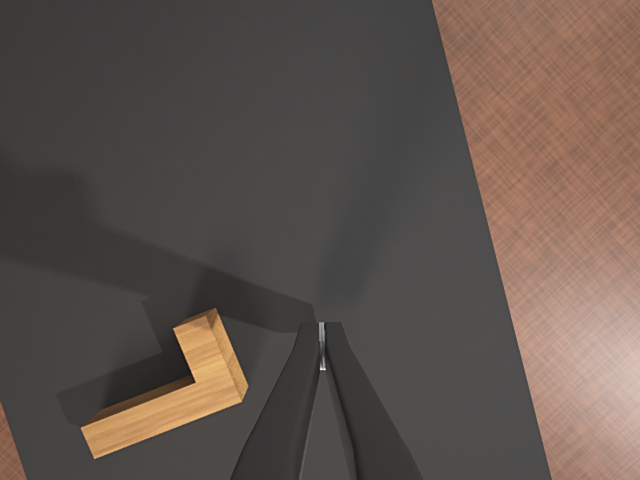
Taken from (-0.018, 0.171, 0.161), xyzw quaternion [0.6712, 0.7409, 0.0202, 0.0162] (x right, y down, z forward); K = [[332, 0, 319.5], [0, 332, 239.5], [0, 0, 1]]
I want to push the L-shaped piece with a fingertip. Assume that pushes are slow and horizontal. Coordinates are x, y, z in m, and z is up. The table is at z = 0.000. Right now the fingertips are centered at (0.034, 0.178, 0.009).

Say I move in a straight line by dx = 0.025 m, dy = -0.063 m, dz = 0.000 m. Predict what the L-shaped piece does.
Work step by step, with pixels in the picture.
The push goes from (321, 335) to (182, 375).
In the picture, it goes mostly left.
The center of mass is at (178, 389).
The push's line passes above the center of mass.
Pushing left, above the center of mass, turns it counterclockwise.
Answer: It slides, and turns counterclockwise by about 5° (seen from above).
